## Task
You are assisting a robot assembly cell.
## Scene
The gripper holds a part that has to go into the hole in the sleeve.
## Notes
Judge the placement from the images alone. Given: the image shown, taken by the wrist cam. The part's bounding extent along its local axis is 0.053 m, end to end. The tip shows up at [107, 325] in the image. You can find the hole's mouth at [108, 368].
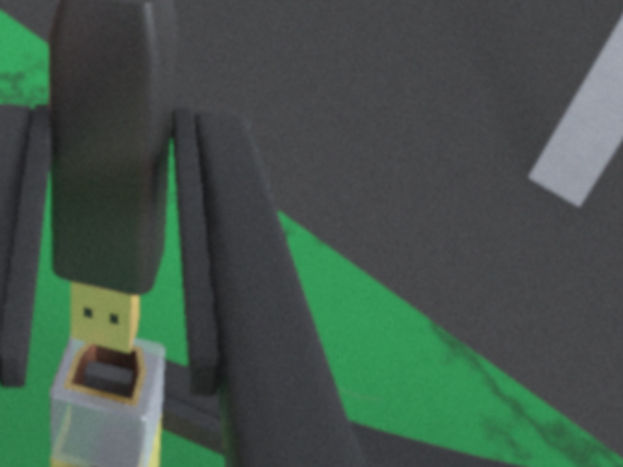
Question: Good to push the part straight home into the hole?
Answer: Yes. It's lined up and straight, so guide it straight in.
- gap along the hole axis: 8 mm
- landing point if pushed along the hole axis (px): [106, 369]
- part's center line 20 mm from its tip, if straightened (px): [109, 212]
